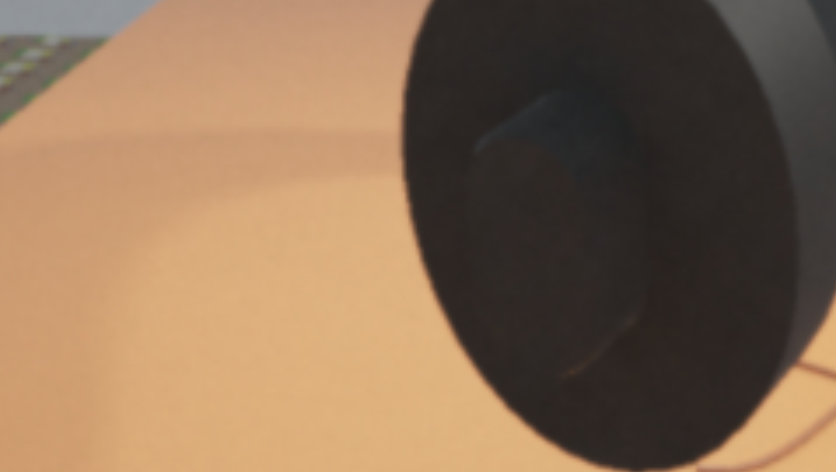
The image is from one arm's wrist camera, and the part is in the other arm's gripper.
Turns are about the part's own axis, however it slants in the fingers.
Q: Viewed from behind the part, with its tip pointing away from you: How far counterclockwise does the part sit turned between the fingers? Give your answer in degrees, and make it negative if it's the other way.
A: -18
